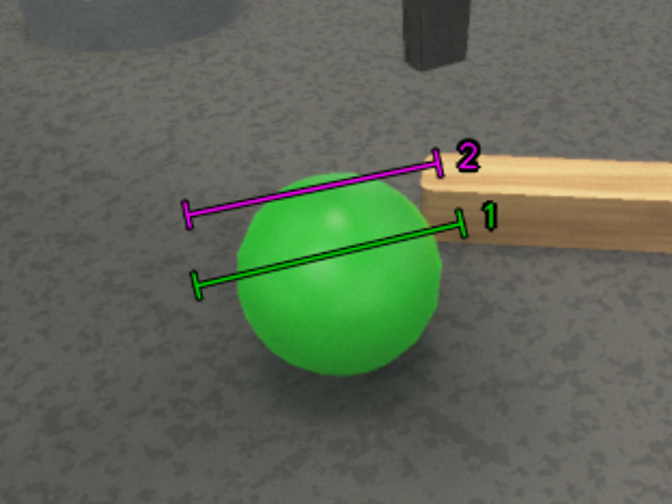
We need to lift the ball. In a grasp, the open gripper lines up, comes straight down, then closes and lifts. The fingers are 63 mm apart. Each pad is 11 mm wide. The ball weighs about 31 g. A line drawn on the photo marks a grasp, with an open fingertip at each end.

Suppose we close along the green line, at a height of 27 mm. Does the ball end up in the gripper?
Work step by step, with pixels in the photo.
Open fingertips: [196, 285] and [461, 223]
Way in: clear.
The fingers overlap it by 19 mm from their tips.
Width at the pads: 44 mm
Once gripped, the pads press on it about 10° from head-on.
Weight: about 31 g
Center of mass: [340, 274], 2 mm horizontally from the middle of where it's gripped
The pads can hold that.
Answer: Yes.
